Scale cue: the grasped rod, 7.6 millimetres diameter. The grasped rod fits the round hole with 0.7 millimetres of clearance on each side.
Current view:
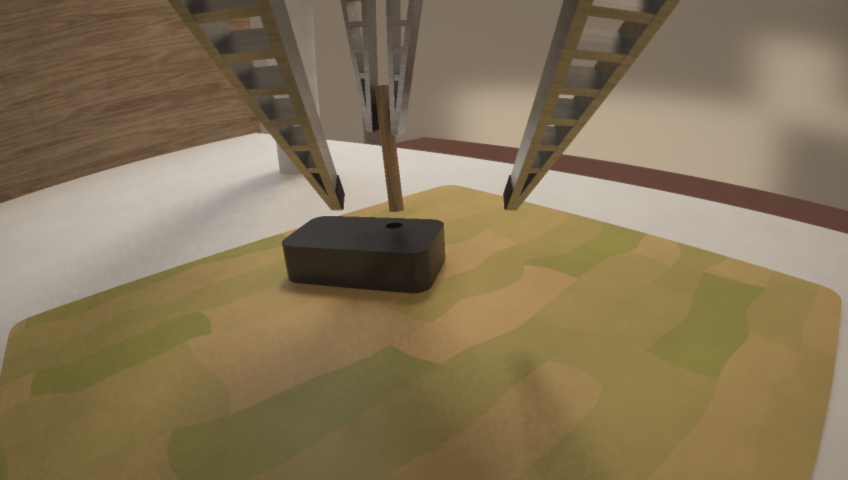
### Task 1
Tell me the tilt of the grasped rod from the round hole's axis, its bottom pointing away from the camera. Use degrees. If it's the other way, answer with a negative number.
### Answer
-10
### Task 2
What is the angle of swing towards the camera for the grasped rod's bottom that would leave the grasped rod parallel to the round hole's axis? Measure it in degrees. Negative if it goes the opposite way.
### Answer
-10
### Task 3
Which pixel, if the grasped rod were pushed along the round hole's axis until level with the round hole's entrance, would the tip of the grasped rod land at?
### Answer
[397, 223]
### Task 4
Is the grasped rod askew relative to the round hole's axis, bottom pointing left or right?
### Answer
right
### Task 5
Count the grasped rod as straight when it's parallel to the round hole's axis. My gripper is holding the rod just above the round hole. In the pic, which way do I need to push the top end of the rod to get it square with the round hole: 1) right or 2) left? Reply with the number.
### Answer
1
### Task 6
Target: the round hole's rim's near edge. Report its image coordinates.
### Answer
[394, 228]
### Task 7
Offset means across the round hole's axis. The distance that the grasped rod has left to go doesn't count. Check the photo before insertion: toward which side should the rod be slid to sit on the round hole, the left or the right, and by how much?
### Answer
The left, 2.0 mm
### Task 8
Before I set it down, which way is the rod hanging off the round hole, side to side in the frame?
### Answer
Right
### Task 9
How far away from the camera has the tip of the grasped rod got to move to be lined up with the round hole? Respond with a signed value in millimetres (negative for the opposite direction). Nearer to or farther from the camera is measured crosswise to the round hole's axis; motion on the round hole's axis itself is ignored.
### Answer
-2.2
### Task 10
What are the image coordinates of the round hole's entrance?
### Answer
[393, 225]
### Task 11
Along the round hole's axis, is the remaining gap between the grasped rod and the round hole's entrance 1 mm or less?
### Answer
no
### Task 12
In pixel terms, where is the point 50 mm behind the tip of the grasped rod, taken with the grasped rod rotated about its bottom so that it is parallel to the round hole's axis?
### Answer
[389, 114]
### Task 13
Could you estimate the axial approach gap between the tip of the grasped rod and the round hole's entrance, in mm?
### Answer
7.1 mm
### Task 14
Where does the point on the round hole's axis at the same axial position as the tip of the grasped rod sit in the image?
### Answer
[392, 212]
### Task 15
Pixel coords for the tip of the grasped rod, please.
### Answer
[396, 210]
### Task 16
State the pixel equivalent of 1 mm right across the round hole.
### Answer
1.9
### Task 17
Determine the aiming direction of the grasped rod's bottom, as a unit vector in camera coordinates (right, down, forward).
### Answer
[0.11, 0.97, 0.20]
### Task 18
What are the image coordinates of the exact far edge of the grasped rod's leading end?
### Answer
[396, 209]
